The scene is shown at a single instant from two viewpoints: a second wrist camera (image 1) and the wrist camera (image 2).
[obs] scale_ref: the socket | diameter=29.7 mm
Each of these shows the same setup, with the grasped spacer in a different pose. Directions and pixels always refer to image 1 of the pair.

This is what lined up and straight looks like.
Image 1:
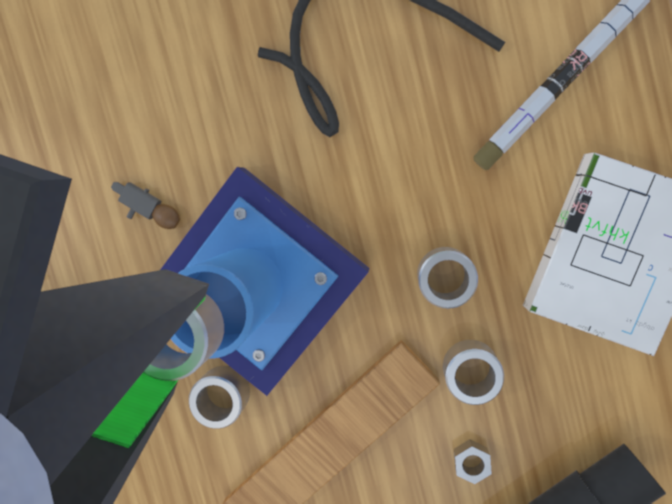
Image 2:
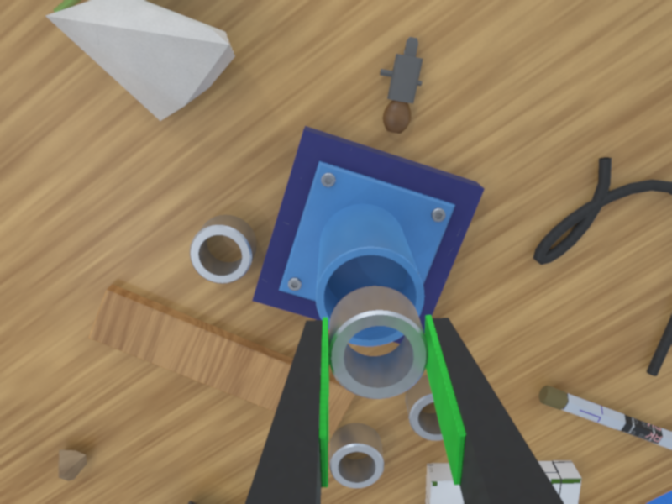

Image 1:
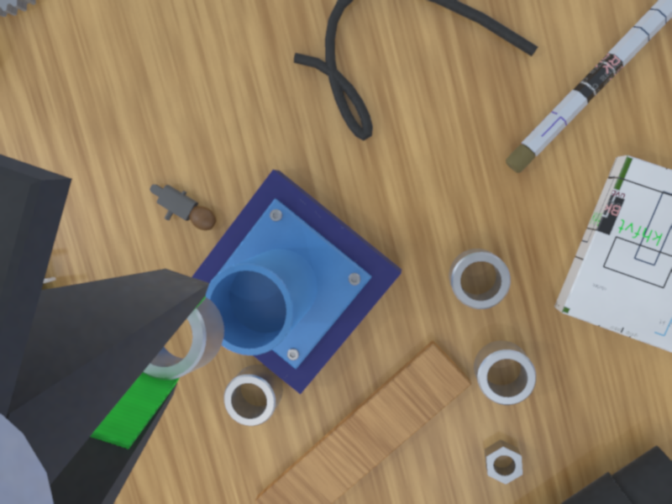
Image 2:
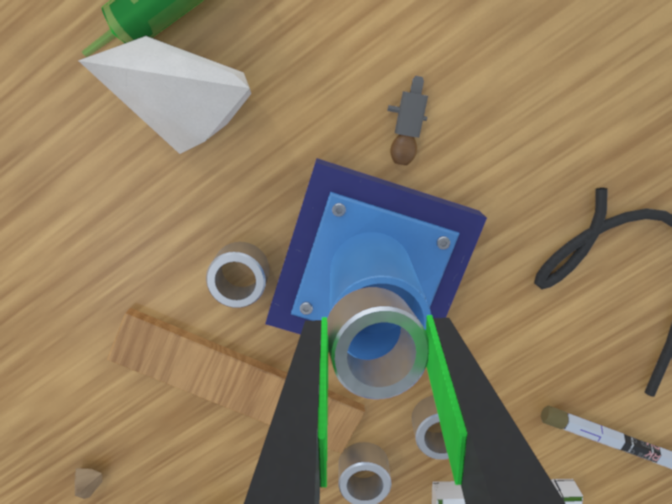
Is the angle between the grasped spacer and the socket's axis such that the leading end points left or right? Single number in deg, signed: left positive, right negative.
0
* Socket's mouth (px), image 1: (247, 309)
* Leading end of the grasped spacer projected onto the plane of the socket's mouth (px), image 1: (215, 312)
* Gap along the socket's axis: 29 mm

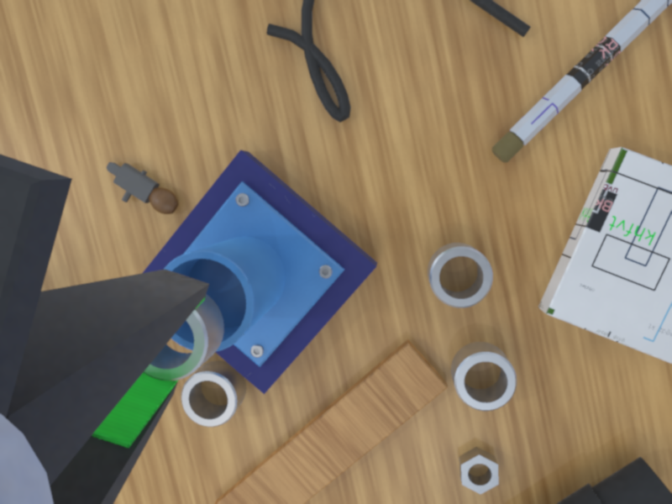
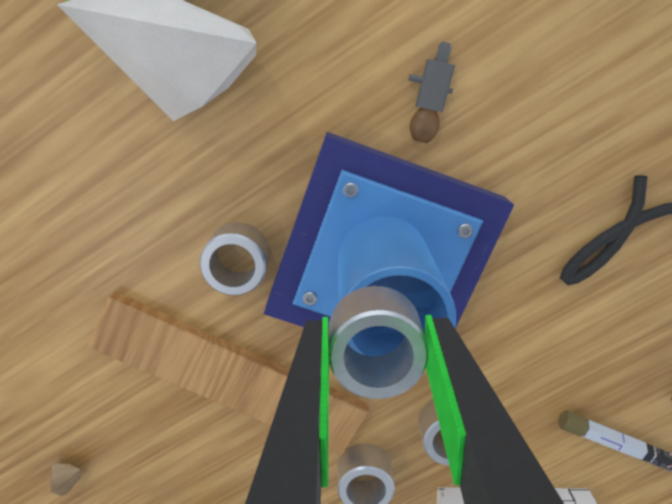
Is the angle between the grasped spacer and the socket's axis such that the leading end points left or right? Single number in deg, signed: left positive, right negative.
0
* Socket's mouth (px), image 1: (203, 302)
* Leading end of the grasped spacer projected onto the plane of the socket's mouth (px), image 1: (192, 321)
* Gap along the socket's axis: 7 mm
